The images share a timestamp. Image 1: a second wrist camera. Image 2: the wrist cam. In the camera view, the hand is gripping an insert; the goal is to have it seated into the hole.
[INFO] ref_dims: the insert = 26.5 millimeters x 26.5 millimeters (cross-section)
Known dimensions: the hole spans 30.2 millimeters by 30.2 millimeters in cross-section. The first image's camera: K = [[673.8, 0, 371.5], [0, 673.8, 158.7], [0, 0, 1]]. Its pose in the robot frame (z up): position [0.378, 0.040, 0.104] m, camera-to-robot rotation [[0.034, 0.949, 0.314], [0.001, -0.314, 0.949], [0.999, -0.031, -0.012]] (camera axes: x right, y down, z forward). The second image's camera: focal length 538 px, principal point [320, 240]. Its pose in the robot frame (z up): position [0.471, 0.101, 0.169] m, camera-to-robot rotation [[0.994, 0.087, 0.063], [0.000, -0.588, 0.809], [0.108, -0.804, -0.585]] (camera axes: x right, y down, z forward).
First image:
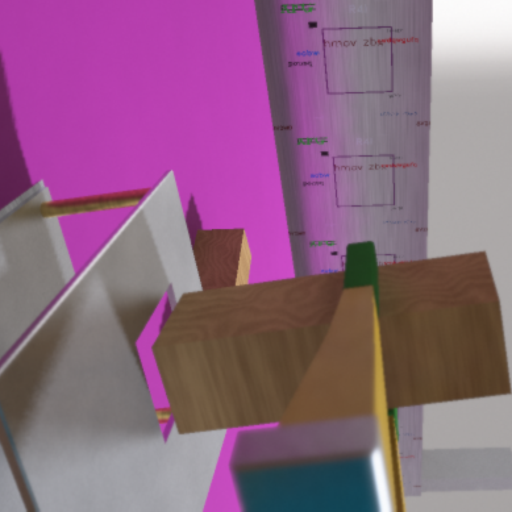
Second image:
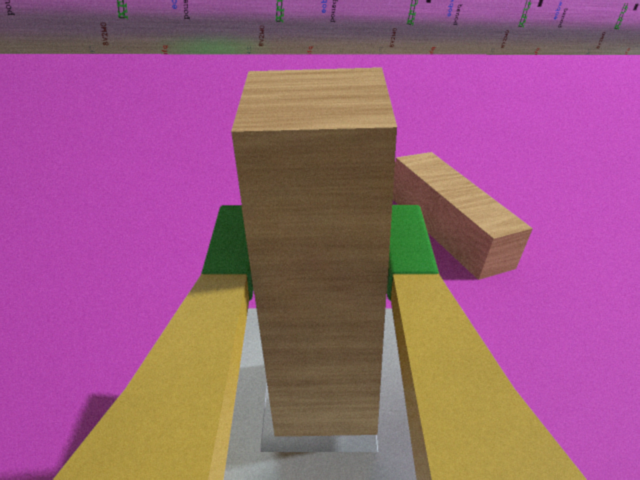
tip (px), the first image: [181, 360]
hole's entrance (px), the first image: [168, 358]
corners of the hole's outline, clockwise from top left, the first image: [171, 282], [195, 371], [165, 444], [135, 343]
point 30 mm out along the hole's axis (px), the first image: [278, 345]
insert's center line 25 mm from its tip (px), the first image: [270, 348]
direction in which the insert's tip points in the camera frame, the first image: [-0.99, 0.15, 0.08]
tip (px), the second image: [325, 392]
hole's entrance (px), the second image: [319, 402]
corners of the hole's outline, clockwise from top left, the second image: [268, 360], [369, 360], [378, 451], [259, 451]
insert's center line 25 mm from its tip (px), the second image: [323, 330]
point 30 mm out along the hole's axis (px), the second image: [319, 325]
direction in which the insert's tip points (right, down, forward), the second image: [0.03, 0.79, 0.61]
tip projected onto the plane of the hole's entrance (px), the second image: [325, 399]
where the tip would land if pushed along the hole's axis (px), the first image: [171, 361]
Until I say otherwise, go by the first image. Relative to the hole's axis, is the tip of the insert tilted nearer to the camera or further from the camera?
further
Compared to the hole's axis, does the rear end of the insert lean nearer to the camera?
yes
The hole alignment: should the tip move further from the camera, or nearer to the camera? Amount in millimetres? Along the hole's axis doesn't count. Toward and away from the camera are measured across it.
1.9 mm nearer
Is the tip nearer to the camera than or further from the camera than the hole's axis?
further
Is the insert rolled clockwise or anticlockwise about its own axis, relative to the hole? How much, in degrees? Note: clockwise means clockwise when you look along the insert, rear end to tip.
0.0 degrees
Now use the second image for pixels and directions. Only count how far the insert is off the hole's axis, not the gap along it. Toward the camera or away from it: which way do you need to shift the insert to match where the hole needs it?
Toward
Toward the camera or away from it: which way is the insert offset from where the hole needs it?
Away
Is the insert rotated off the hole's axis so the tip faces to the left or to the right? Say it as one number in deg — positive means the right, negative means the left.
1.6
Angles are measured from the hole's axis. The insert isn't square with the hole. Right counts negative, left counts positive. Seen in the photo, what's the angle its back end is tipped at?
1.6°
